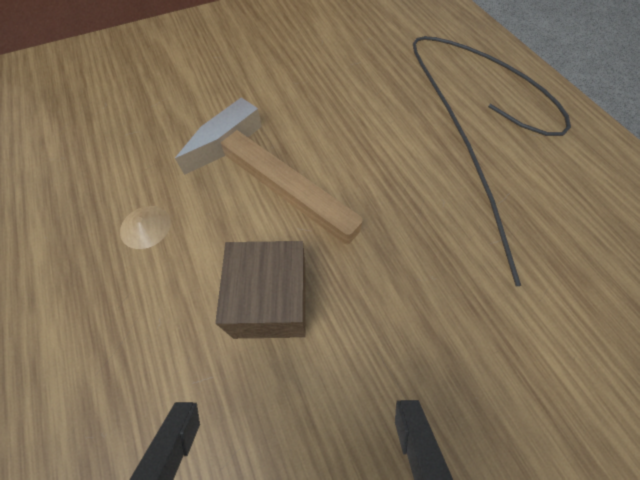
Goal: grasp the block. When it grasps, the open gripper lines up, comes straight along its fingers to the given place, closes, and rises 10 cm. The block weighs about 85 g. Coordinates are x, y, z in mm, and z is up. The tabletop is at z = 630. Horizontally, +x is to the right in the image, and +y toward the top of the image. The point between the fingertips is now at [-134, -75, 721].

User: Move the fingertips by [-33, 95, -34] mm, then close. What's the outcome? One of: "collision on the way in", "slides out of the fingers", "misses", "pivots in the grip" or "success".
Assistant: misses
